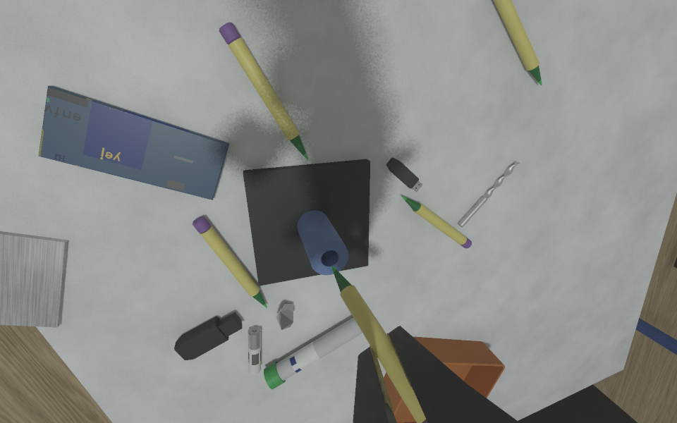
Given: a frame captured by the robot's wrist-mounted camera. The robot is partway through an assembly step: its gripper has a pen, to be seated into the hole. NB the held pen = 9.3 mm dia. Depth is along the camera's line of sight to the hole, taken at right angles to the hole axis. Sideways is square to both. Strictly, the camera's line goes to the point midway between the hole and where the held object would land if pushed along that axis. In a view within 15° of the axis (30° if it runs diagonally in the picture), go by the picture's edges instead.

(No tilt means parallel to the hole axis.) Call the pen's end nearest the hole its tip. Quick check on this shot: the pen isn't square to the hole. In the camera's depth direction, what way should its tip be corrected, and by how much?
Away from the camera, 20°
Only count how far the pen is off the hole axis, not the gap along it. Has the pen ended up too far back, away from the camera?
No
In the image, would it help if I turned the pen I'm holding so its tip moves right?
Yes
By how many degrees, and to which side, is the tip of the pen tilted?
5° to the left
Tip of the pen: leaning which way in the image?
Left
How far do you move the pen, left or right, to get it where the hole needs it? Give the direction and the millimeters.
1 mm right
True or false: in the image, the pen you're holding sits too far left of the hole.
True
